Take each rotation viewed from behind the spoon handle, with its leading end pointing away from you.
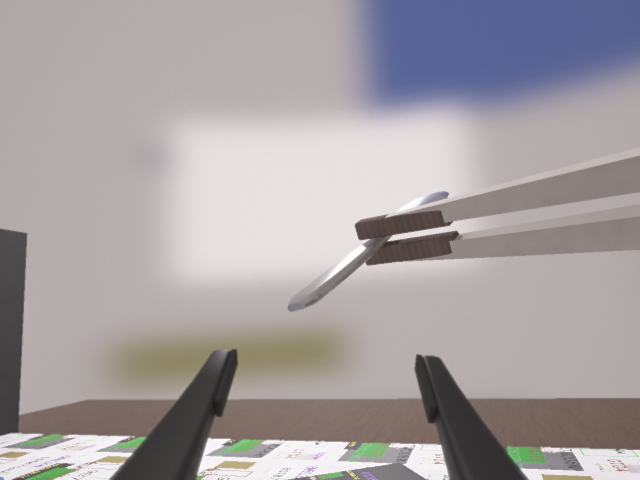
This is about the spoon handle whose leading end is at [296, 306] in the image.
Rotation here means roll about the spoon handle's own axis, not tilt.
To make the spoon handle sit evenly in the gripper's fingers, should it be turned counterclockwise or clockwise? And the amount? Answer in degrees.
Counterclockwise, 9°
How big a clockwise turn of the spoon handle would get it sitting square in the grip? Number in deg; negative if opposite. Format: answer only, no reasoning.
-9
